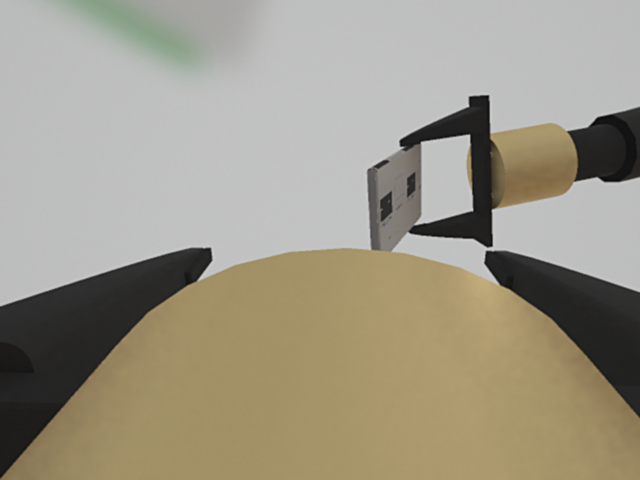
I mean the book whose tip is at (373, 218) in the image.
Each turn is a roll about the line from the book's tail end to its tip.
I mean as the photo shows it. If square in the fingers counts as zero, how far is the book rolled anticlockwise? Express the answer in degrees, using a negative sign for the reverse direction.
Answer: -4
